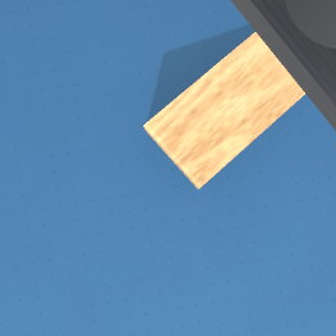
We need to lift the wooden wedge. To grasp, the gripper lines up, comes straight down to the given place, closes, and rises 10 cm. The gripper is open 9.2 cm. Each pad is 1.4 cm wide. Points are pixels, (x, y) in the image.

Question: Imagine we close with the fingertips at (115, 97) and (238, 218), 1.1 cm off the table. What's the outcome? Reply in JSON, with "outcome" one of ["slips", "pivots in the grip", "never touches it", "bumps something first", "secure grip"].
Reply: {"outcome": "secure grip"}
